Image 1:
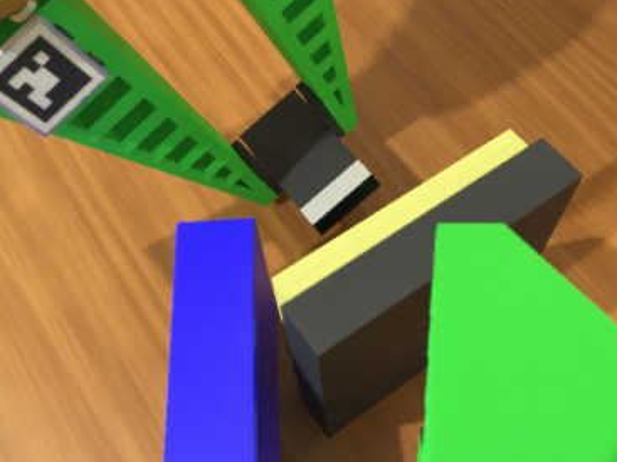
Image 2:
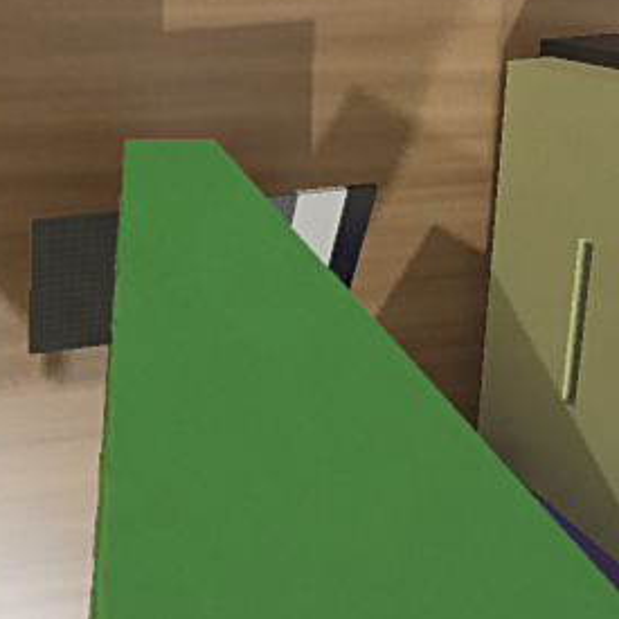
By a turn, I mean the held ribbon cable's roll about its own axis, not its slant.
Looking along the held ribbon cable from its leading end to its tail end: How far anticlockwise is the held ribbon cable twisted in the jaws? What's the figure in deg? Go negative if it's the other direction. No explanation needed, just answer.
-2
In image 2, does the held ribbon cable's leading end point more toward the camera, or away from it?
away
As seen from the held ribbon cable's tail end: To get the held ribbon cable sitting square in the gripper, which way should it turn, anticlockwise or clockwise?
clockwise
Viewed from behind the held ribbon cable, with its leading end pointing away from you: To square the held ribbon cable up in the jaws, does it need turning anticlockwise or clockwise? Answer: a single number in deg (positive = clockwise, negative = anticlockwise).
2
